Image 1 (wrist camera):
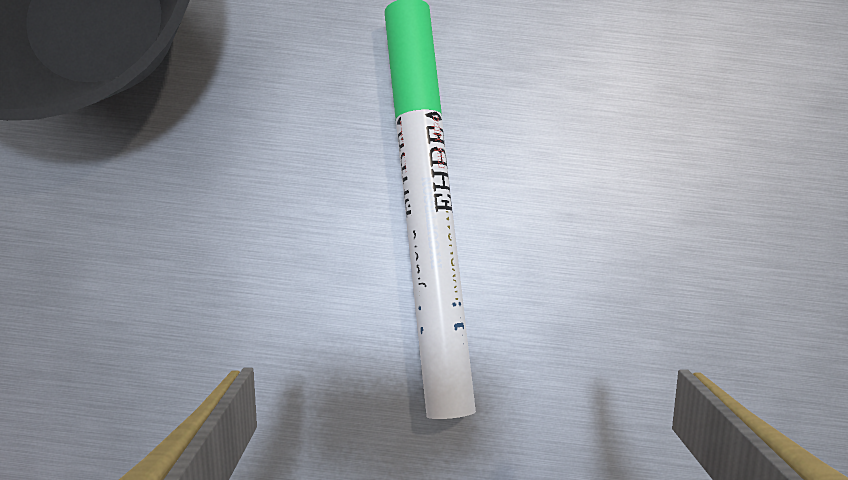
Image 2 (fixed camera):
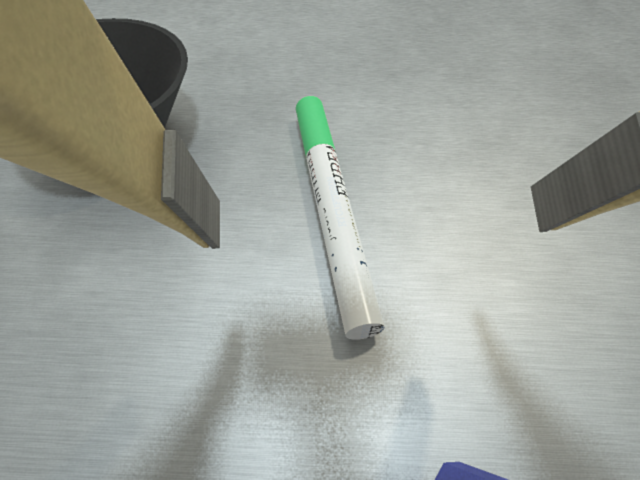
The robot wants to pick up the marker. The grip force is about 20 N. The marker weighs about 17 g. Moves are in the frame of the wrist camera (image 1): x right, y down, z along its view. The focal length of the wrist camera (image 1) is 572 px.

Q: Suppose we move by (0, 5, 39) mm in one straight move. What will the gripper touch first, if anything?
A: Nothing
